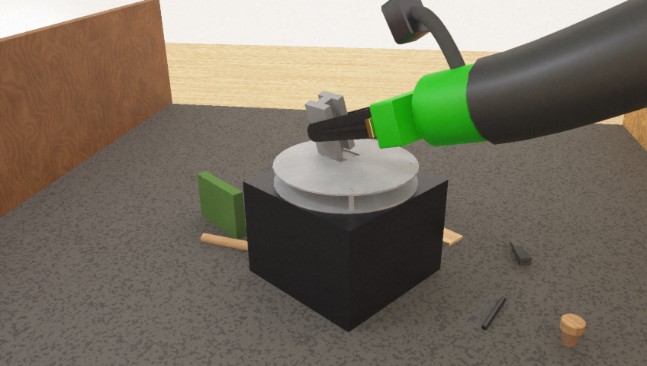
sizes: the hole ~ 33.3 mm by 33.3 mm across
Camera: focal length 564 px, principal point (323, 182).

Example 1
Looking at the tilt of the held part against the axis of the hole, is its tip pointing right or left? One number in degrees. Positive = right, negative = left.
+12.2

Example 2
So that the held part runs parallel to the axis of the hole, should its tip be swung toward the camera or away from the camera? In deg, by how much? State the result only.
toward, 12.7°

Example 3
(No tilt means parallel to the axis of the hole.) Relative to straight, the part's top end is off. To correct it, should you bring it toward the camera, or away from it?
away

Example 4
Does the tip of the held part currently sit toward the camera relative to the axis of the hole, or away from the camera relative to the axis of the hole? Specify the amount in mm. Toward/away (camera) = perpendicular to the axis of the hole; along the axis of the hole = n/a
Unclear from this view: probably between 4 mm toward and 10 mm away. A closer look or another angle would help.

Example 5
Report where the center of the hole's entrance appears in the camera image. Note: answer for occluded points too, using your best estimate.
(340, 154)

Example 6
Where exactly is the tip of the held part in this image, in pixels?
(336, 149)

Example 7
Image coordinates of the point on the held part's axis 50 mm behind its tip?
(327, 113)

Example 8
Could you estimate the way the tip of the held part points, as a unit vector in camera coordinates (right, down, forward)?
[0.23, 0.78, 0.59]

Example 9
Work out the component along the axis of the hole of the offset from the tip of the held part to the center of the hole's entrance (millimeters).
5 mm

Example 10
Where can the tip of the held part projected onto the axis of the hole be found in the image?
(340, 150)

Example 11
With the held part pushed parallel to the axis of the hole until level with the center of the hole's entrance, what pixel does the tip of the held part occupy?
(336, 153)
